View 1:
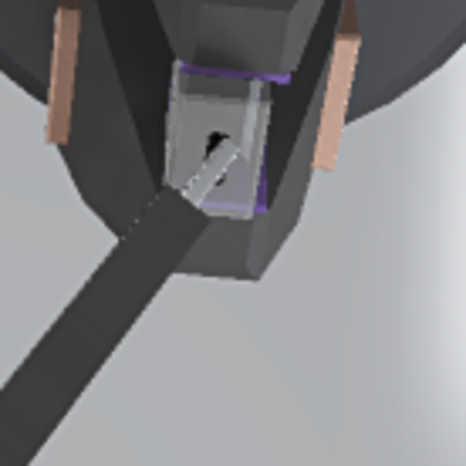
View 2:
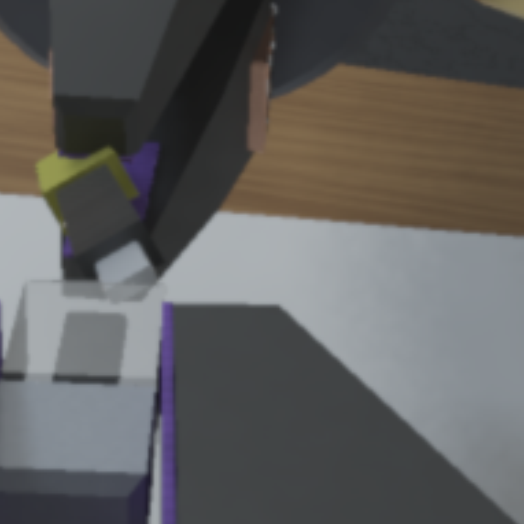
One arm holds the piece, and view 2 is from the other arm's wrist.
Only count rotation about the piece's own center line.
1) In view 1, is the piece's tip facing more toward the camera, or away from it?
Away
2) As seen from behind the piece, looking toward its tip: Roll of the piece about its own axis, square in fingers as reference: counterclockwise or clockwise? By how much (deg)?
Clockwise, 26°
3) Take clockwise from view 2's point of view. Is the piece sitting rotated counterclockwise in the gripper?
Yes
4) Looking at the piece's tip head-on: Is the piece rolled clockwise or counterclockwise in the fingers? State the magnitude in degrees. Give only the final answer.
Counterclockwise, 26°
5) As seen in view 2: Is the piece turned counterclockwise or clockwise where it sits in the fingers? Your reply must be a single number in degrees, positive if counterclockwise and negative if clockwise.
26
